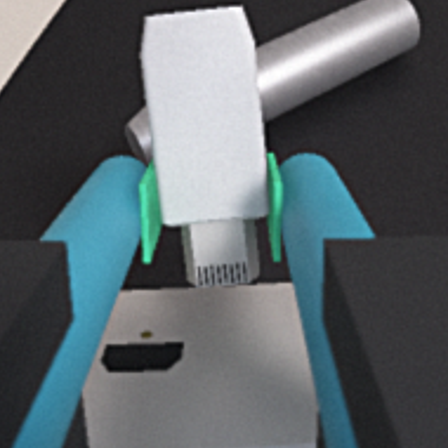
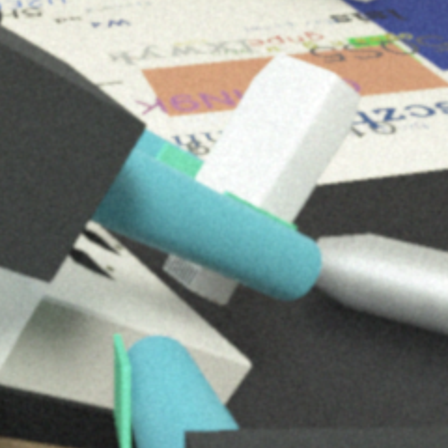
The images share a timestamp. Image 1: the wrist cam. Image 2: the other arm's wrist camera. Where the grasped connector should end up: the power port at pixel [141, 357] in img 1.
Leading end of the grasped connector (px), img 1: (224,276)
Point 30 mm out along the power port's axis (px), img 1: (122,175)
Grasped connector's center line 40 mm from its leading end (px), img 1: (198,50)
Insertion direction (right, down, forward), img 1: [0.06, 0.98, 0.21]
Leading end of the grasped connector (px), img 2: (190,284)
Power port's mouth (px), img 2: (82,259)
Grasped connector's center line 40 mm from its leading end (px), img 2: (300,106)
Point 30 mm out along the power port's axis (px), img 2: (160,128)
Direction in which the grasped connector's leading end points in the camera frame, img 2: [-0.48, 0.83, 0.27]
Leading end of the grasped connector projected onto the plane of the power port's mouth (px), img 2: (172,312)
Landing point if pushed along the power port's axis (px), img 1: (226,311)
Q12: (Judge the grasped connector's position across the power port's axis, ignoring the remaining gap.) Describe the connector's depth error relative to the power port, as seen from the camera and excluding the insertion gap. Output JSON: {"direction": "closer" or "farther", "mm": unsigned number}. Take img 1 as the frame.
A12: {"direction": "farther", "mm": 15.5}
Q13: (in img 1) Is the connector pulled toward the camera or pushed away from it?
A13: pushed
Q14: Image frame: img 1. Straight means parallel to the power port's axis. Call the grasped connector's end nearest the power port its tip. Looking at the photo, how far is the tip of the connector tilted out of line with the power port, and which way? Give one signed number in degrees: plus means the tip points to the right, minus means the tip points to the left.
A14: 3°
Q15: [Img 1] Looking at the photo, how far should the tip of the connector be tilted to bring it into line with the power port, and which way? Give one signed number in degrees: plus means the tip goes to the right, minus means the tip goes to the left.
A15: -3°
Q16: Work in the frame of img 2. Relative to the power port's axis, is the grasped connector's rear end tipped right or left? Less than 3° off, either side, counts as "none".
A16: none
